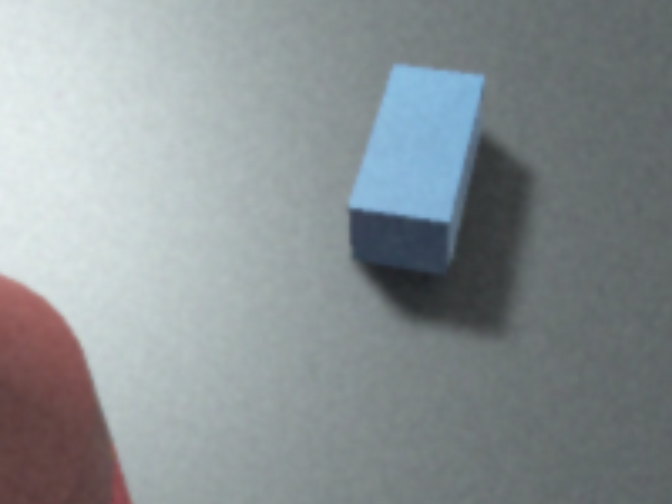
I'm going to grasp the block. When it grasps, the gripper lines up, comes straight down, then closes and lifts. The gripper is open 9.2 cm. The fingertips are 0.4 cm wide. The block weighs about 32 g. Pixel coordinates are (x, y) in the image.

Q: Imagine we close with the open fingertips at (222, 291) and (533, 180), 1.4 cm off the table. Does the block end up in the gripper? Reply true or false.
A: false
